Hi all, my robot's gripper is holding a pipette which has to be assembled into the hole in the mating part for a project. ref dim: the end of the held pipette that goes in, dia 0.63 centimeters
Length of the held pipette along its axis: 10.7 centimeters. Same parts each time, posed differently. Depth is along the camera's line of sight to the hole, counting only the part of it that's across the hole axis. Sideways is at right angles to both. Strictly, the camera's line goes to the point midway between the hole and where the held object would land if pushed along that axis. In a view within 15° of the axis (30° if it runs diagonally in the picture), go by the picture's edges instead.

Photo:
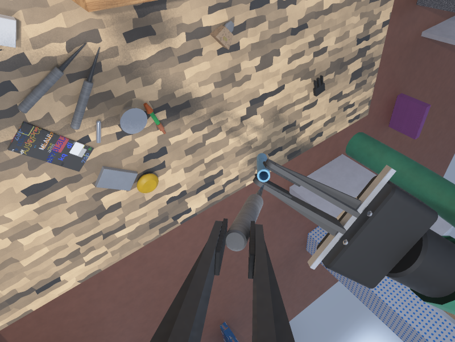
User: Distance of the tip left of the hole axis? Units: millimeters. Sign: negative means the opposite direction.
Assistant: 0.9
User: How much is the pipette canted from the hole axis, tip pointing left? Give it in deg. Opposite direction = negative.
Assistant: -9
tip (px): (263, 185)
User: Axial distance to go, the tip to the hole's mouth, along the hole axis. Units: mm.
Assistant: Hard to tell from nearly end-on: about 0 to 23 mm. A side view would help.

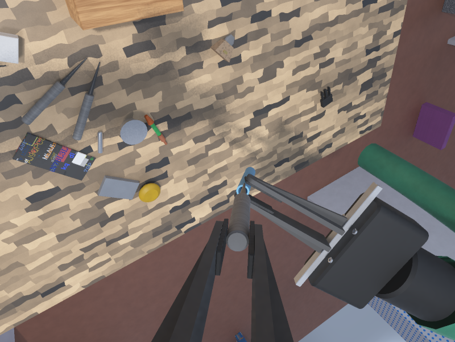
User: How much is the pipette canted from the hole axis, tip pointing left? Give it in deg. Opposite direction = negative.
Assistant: 4
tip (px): (244, 183)
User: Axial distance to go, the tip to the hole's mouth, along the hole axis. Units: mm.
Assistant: Hard to tell at this size: about 0 to 18 mm. A closer look would help.

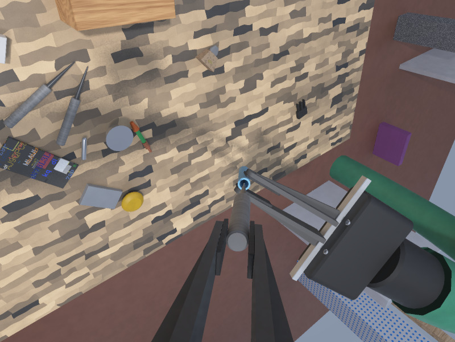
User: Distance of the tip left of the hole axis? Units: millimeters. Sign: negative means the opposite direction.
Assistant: -0.2
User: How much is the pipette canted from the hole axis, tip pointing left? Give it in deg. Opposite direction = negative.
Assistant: -2
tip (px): (244, 183)
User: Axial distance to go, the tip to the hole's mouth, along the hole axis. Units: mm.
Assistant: Hard to tell from nearly end-on: about 0 to 27 mm. A side view would help.

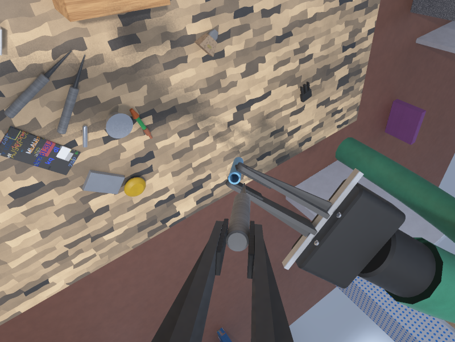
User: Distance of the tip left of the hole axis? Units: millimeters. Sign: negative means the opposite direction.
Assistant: -8.8
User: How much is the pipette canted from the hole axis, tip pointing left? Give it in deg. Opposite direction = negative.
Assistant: 0
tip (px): (244, 183)
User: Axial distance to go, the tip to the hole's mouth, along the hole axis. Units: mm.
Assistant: Hard to tell from nearly end-on: about 3 to 31 mm. A side view would help.
